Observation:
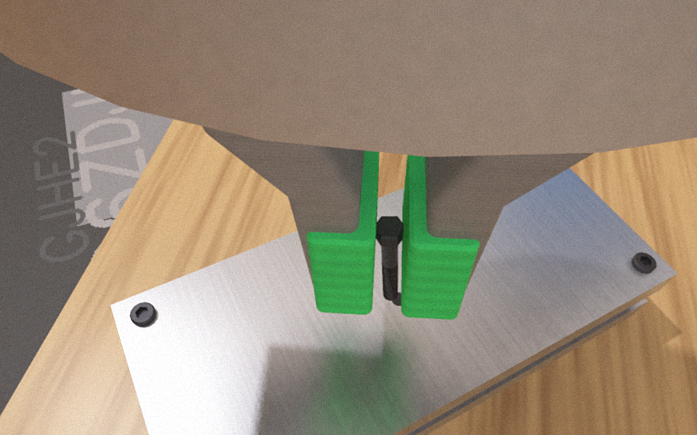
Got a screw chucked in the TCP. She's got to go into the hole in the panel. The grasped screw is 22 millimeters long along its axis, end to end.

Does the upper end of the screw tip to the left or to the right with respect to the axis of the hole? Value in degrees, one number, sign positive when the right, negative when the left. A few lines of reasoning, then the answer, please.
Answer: Bottom at [390, 294]
20 mm back along its center line: [389, 233]
If it were straight, that would be at [403, 236]
The difference has a component of 14.0 px to the left
At about 6.12 px/mm, that's 14.0 / 6.12 = 2.3 mm
Its upper end leans asin(2.3 / 20) = 7° that way, so its bottom points to the right
Final answer: -7

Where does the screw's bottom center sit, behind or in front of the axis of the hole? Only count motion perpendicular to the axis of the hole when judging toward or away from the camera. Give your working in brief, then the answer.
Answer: Bottom at [390, 294], hole at [399, 299]
Gap along the axis ≈ 11.5 mm
Pushed straight in, it lands at [384, 320]
Its miss has a component of 24.2 px toward the viewer
Scale that way ≈ 4.18 px/mm
Offset = 24.2 / 4.18 = 5.8 mm
Final answer: In front

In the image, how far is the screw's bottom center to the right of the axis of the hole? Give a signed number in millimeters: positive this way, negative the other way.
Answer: -1.9

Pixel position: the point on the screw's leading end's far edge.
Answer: [392, 288]

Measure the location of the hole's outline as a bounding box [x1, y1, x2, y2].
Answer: [391, 292, 406, 306]

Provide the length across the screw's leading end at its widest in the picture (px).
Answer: 15 px

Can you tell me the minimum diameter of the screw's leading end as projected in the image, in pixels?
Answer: 13 px

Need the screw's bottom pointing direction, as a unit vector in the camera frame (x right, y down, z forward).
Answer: [0.07, 0.62, 0.78]
